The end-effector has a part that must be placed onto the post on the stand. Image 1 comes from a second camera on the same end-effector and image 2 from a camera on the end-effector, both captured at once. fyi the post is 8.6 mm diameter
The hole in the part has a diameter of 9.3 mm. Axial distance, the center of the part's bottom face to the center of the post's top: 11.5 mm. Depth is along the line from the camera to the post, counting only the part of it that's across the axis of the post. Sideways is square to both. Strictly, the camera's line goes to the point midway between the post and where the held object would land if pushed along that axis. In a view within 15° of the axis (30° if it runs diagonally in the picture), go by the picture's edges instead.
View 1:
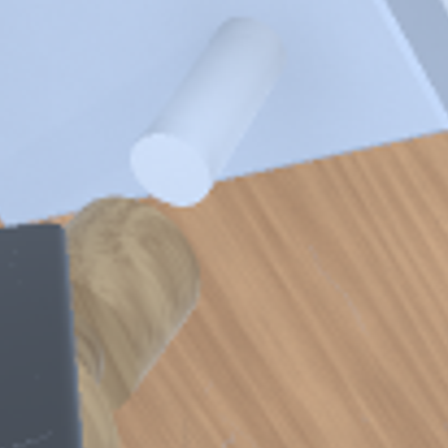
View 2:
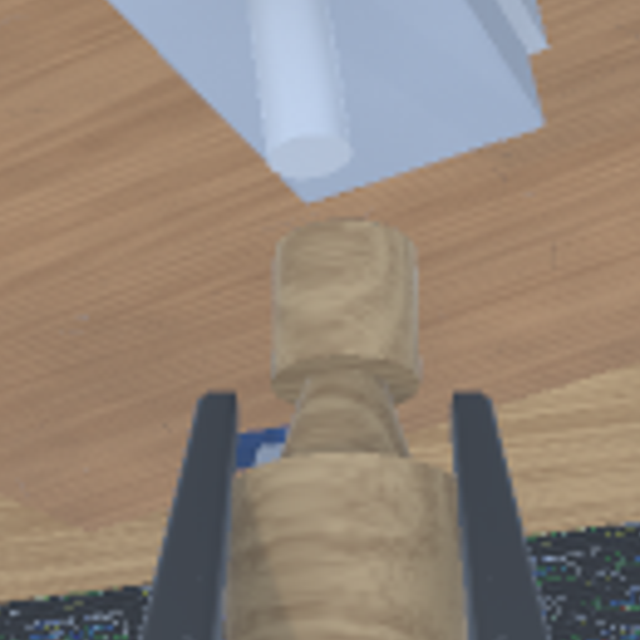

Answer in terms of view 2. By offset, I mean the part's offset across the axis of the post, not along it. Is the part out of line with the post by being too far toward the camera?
Yes

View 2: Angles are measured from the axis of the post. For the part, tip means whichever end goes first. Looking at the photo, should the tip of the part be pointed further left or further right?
It should be pointed further left.

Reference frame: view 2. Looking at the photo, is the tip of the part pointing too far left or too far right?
It's pointing too far right.

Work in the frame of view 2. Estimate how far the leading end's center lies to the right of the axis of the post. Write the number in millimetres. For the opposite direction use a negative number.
2.1
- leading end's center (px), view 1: (134, 261)
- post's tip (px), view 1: (170, 170)
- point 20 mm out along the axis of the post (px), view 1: (83, 301)
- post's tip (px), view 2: (310, 156)
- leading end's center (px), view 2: (345, 251)
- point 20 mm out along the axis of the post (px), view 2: (336, 337)
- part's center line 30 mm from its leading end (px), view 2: (345, 561)
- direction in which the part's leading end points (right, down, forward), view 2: [0.00, -0.83, 0.56]
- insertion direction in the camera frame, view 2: [-0.14, -0.82, 0.56]
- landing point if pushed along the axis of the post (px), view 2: (329, 149)
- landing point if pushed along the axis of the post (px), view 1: (181, 188)

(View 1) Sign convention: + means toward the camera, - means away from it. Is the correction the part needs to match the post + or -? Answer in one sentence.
The correction is +.
